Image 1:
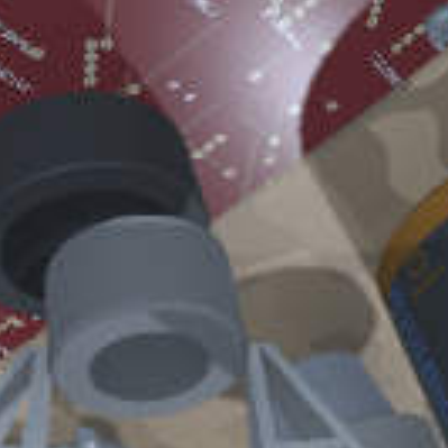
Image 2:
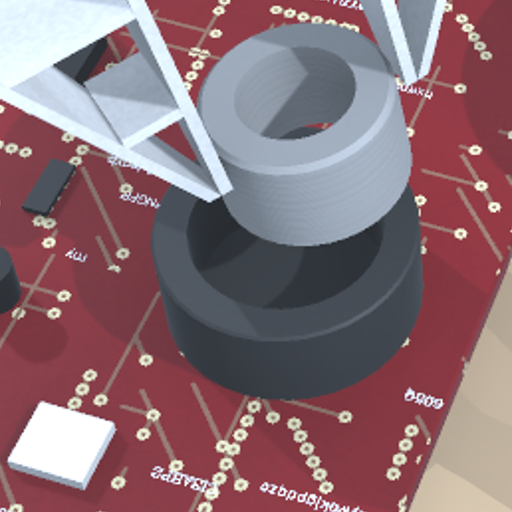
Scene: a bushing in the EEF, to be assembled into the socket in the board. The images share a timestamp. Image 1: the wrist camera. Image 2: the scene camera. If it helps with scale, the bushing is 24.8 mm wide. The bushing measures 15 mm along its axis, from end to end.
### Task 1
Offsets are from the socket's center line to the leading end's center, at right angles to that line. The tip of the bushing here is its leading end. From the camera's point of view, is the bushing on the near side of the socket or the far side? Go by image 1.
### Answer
The near side.
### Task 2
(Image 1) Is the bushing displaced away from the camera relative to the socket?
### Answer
No
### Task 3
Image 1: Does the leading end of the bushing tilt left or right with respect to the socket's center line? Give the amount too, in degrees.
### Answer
right, 4°
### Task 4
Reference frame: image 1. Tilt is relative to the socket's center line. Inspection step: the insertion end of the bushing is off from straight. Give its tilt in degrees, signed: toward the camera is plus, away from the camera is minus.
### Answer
-4°
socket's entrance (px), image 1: [89, 250]
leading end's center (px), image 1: [138, 279]
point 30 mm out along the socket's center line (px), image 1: [124, 436]
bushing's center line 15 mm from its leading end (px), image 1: [149, 368]
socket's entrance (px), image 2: [286, 227]
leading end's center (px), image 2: [316, 168]
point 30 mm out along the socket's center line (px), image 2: [265, 78]
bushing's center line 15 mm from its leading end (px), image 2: [295, 92]
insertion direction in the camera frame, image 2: [-0.05, 0.64, 0.77]
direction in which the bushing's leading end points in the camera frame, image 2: [0.06, 0.64, 0.76]
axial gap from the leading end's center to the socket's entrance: 7.3 mm
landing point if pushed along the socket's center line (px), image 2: [320, 202]
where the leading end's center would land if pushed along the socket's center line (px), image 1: [129, 239]
